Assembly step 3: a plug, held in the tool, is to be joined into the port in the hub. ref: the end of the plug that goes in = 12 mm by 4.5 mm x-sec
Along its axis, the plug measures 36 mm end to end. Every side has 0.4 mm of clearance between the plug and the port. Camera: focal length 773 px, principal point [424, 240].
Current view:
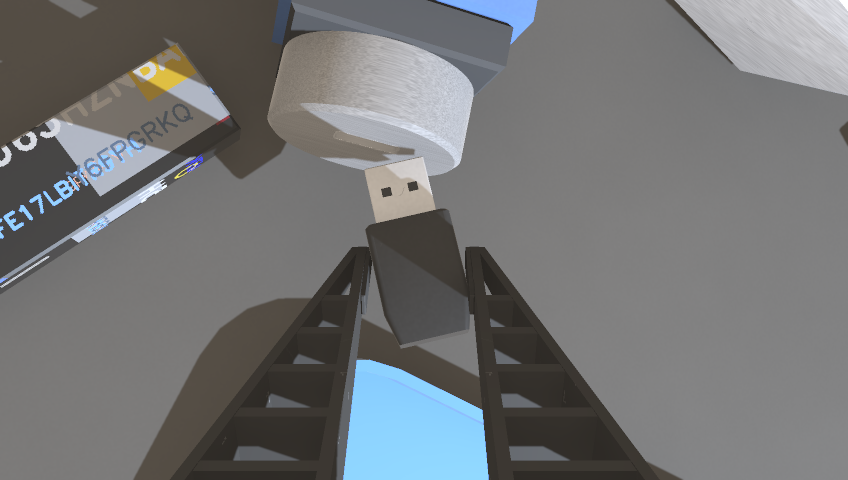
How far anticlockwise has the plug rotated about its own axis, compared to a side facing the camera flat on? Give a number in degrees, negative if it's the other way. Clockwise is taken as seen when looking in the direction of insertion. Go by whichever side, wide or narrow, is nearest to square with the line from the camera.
-2
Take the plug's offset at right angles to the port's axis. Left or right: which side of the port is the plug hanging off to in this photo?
right
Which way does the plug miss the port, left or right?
right
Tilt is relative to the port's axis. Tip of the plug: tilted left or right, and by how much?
Left by 24°
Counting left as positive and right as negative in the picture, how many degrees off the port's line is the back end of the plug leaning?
-24°
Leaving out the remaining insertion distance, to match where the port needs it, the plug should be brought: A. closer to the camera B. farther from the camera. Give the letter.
B
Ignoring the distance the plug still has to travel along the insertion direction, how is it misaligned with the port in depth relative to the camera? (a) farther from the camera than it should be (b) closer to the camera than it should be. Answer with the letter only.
b
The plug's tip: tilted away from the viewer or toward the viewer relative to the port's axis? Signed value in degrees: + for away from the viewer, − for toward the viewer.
5
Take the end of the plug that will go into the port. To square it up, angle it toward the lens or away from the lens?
Toward the lens
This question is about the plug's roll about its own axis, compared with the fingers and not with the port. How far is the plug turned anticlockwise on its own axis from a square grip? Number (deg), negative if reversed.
0
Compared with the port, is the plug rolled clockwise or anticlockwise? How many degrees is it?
15 deg anticlockwise
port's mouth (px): [366, 142]
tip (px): [393, 165]
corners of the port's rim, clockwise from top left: [337, 131], [399, 147], [393, 153], [334, 137]
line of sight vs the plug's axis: 72 deg
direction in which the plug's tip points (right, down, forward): [-0.23, -0.95, 0.21]
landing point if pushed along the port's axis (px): [397, 147]
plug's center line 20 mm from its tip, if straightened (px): [373, 262]
